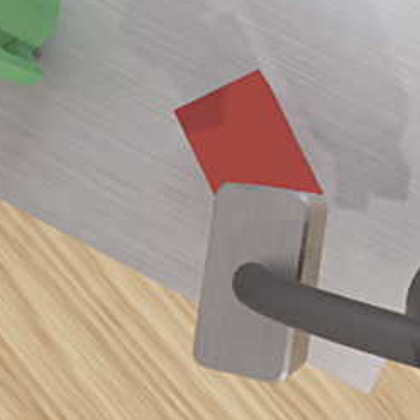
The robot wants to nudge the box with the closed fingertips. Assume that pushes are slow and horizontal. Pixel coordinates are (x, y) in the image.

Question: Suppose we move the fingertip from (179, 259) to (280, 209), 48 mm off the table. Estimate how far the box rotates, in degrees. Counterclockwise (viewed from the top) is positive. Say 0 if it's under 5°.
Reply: 39

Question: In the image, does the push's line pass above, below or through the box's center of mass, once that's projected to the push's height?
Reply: Below it

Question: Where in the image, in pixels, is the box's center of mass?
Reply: (253, 154)

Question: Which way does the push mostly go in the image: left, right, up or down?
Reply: right
